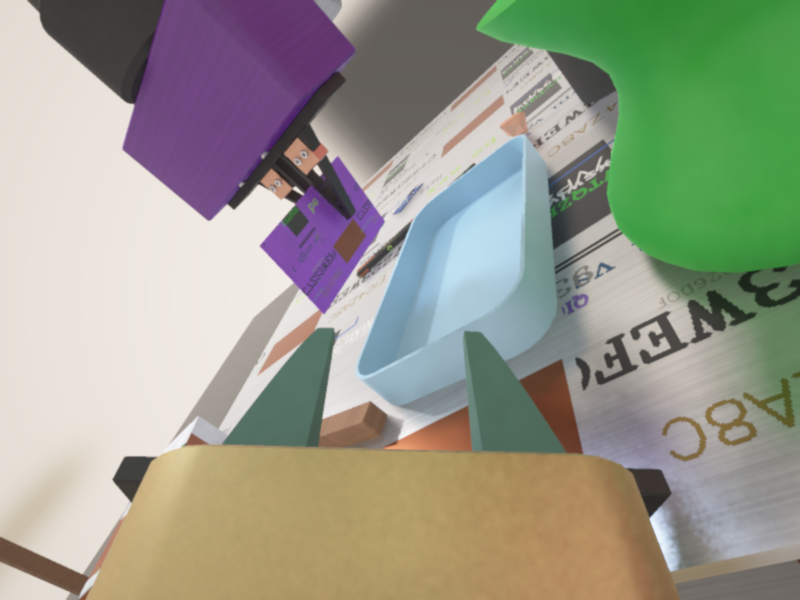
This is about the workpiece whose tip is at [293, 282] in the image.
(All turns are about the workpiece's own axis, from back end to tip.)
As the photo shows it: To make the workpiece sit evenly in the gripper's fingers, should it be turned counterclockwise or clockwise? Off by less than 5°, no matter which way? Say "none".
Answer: Counterclockwise

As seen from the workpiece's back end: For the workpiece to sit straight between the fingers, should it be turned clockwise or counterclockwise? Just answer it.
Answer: Clockwise
